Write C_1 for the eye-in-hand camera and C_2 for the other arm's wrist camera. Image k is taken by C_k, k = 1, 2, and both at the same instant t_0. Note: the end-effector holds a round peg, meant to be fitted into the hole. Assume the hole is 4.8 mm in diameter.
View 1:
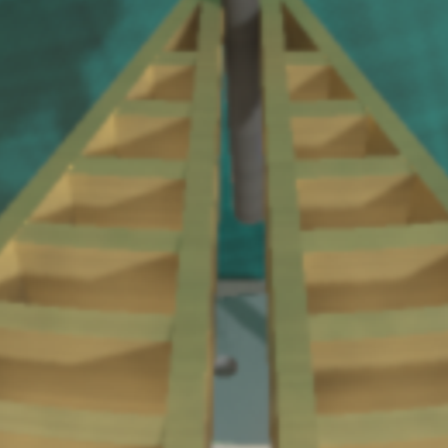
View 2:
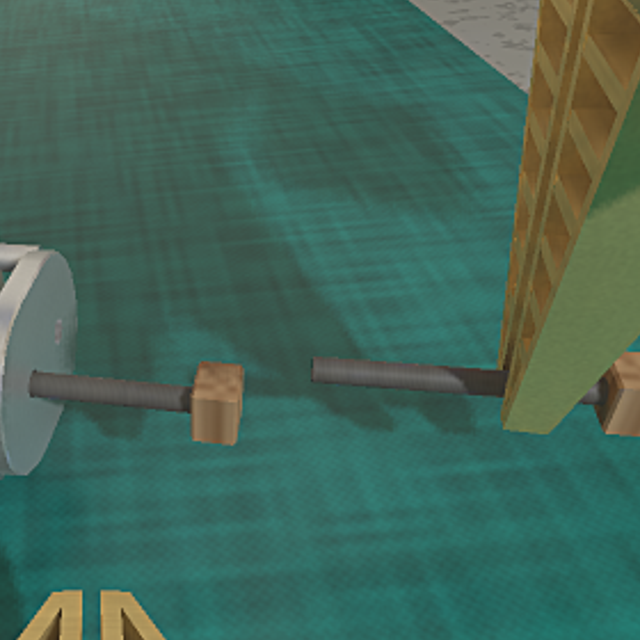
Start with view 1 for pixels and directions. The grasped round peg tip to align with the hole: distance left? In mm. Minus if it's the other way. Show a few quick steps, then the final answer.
Tip at [249, 213], hole at [224, 366]
Gap along the axis ≈ 44.9 mm
Pushed straight in, it lands at [247, 365]
Its miss has a component of 23.7 px right
Scale that way ≈ 5.84 px/mm
Offset = 23.7 / 5.84 = 4.1 mm
Answer: 4.1
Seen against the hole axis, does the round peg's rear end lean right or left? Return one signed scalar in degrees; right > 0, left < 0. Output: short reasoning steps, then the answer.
Tip at [249, 213]
30 mm back along its center line: [242, 48]
If it were straight, that would be at [251, 49]
The difference has a component of 9.2 px left
At about 8.74 px/mm, that's 9.2 / 8.74 = 1.1 mm
Its rear end leans asin(1.1 / 30) = 2° that way, so its tip points right
Answer: -2
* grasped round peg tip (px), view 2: [311, 369]
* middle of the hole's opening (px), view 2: [58, 331]
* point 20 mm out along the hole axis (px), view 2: [166, 340]
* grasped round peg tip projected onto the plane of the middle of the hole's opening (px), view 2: [52, 346]
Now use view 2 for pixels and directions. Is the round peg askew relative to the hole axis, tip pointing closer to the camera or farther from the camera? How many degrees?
closer, 2 degrees
